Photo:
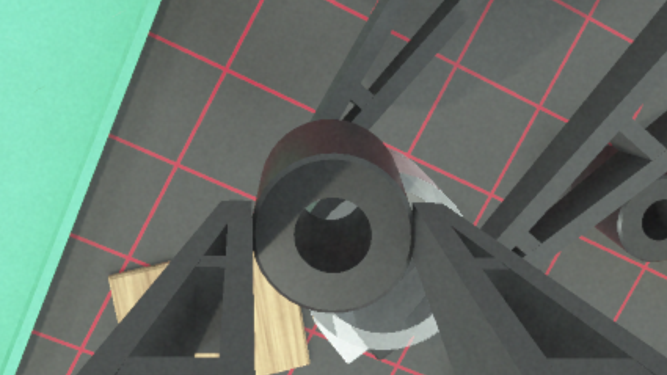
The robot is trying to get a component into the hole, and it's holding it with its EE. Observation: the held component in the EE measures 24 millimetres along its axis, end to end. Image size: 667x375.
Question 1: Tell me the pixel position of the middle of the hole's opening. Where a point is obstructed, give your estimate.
(384, 261)
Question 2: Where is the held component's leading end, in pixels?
(330, 187)
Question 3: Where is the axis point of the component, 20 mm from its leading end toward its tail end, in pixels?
(332, 225)
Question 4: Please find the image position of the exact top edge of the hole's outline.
(385, 188)
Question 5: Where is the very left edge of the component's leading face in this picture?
(260, 186)
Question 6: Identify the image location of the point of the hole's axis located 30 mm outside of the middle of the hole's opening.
(414, 322)
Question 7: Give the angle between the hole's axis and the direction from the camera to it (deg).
17°
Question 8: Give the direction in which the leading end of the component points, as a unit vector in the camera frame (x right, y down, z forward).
[0.03, -0.11, 0.99]
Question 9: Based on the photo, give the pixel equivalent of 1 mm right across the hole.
6.0
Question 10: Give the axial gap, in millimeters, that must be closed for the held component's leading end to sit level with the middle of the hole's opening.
1.3 mm
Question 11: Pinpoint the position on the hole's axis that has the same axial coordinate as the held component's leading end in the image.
(385, 263)
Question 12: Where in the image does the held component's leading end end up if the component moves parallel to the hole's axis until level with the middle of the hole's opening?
(329, 186)
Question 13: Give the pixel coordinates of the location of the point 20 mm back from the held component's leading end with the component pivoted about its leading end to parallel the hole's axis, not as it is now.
(340, 215)
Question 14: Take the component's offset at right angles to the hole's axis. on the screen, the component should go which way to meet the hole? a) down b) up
a
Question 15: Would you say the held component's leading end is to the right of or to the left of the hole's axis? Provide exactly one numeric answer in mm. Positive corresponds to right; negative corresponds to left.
-9.2
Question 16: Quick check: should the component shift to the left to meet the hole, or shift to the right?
It should shift to the right.
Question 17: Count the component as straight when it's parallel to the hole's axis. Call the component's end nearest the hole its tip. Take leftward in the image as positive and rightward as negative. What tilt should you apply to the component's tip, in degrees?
4°
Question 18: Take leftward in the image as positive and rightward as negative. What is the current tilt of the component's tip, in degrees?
-4°
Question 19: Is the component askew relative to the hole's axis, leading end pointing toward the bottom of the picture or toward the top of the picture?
Up
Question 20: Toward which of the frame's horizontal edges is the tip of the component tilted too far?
Toward the top edge
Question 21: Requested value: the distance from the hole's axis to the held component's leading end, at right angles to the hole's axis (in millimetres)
15.6 mm
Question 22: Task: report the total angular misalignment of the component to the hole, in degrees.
6°
